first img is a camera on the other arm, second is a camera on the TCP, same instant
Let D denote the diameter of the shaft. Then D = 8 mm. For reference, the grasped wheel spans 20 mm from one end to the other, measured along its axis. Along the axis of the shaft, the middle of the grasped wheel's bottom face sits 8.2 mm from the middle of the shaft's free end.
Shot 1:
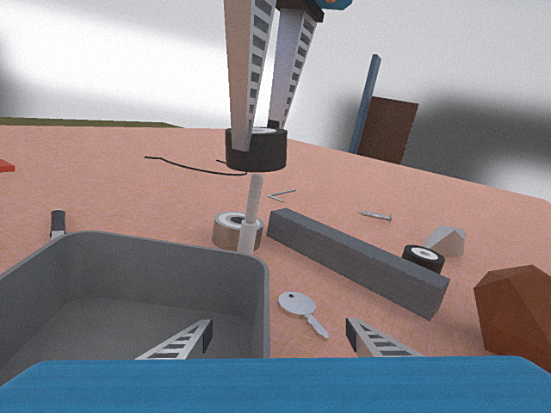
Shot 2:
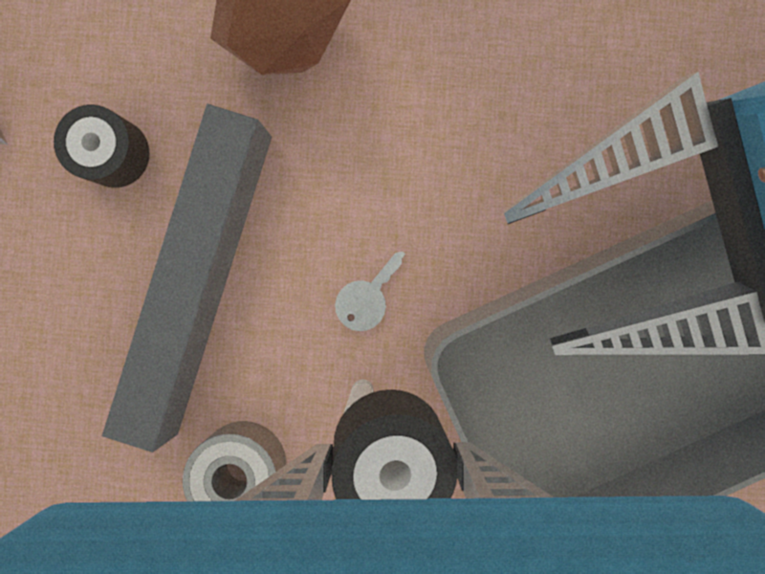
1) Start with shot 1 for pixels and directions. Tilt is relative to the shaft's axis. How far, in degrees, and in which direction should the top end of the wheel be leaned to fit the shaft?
9° to the right
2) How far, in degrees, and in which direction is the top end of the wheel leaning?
9° to the left
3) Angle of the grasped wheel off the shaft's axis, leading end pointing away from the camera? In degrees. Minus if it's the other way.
2
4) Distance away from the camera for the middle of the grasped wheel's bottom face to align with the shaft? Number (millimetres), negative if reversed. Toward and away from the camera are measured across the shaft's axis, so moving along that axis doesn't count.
13.8
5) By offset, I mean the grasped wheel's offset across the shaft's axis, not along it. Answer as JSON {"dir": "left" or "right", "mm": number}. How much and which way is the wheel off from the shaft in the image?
{"dir": "left", "mm": 1.9}
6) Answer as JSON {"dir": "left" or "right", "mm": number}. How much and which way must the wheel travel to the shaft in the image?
{"dir": "right", "mm": 1.9}
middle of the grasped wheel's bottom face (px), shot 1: (256, 165)
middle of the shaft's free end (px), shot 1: (257, 174)
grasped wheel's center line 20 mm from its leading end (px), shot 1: (256, 131)
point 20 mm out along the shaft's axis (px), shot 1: (263, 143)
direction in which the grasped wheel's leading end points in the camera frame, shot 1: [-0.02, 0.94, 0.34]
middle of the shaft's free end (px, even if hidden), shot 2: (349, 444)
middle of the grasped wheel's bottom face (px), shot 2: (388, 441)
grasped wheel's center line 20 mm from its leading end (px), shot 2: (395, 474)
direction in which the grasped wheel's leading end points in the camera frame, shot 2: [-0.09, -0.13, 0.99]
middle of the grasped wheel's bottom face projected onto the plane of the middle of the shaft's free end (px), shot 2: (388, 433)
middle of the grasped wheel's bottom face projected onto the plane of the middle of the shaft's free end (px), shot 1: (254, 179)
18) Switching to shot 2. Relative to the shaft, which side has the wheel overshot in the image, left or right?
Right
